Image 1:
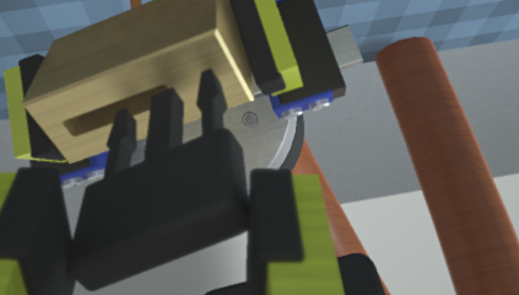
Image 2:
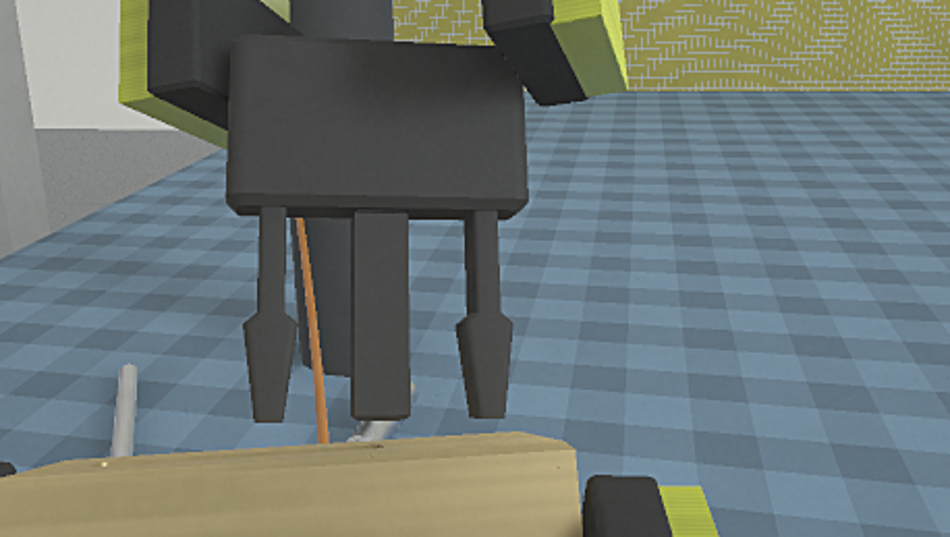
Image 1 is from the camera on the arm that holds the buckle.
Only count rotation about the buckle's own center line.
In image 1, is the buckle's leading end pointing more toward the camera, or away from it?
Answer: away
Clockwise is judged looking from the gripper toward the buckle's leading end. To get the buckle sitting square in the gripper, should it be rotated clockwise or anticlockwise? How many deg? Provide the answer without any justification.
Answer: clockwise, 28.3°
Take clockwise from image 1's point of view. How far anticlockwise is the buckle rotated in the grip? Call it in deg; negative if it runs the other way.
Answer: 28.3
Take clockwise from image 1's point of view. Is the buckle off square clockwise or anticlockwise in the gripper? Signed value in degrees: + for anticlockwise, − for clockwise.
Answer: 28.3
